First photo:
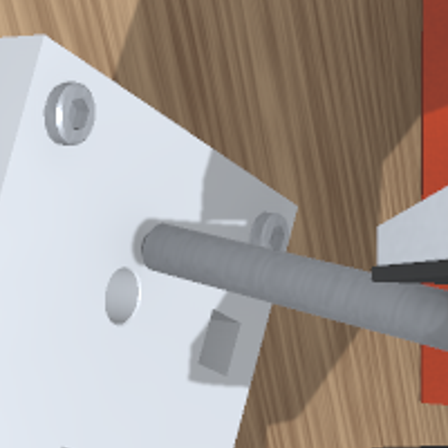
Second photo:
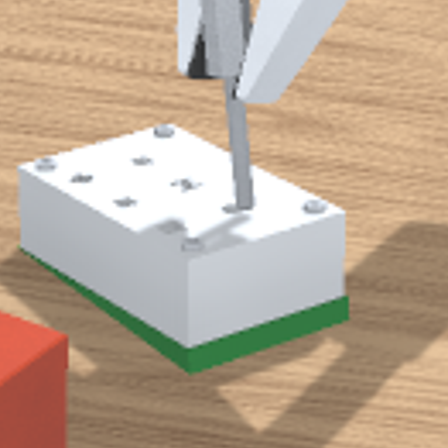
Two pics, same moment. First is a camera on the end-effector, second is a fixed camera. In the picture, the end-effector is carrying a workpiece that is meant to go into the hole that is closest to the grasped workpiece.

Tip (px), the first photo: [151, 245]
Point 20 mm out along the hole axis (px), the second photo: [232, 135]
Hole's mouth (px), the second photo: [232, 208]
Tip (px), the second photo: [245, 209]

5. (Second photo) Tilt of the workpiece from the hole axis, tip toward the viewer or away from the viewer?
Toward
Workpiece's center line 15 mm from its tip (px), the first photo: [283, 279]
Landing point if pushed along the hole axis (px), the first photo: [136, 244]

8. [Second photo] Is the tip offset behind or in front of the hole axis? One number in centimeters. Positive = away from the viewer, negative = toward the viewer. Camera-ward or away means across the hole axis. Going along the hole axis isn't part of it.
-0.43

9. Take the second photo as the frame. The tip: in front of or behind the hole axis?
In front

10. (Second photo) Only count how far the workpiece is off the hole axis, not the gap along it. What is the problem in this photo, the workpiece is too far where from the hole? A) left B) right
B

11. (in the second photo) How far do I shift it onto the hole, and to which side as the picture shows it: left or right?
3.4 mm to the left
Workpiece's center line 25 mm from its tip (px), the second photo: [236, 113]
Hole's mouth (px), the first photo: [123, 296]
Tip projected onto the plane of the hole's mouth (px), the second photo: [245, 215]
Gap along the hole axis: 0.17 cm
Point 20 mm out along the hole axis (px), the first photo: [309, 318]

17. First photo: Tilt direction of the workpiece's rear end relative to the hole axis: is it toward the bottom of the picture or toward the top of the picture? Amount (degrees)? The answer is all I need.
8.0 deg down
